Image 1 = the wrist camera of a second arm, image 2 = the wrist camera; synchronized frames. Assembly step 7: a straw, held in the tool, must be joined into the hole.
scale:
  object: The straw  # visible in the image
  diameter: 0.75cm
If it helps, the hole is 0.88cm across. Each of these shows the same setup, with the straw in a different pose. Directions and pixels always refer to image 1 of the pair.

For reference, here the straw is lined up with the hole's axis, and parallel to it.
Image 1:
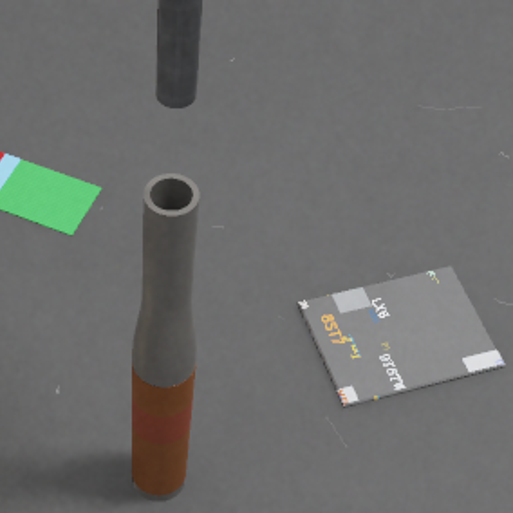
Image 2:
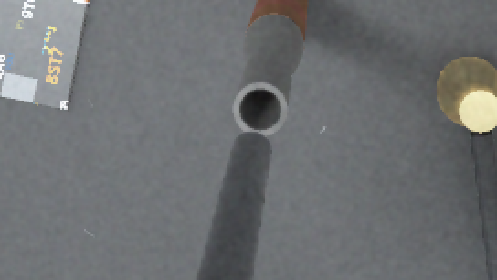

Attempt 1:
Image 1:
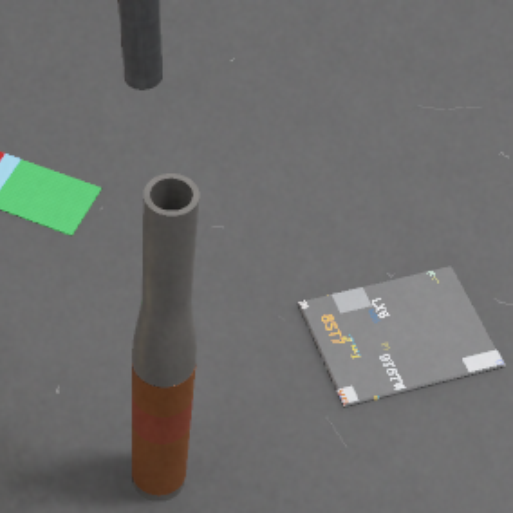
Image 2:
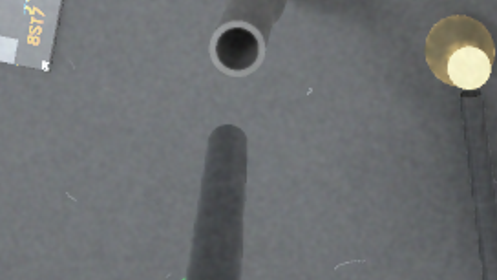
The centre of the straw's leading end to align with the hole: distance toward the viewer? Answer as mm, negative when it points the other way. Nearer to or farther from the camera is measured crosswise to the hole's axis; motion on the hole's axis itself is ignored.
11

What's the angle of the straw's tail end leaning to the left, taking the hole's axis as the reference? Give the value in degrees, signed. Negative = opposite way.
3

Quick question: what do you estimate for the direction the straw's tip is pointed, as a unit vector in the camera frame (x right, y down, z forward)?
[0.06, 0.45, 0.89]

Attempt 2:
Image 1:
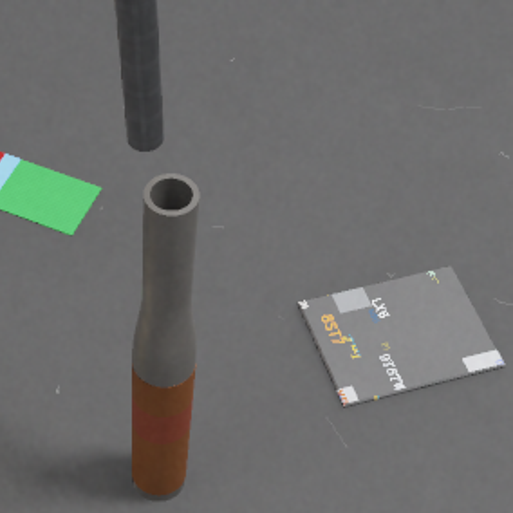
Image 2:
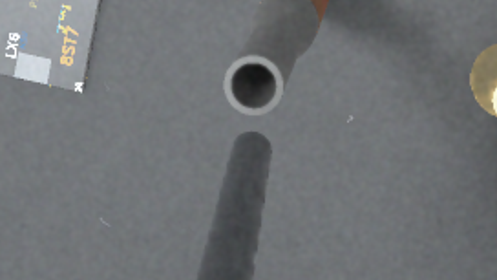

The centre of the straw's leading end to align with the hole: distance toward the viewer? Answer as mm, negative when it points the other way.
9

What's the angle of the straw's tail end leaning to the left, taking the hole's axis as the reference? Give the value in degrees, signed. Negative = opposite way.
4

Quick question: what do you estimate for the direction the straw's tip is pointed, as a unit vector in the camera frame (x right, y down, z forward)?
[0.06, 0.43, 0.90]
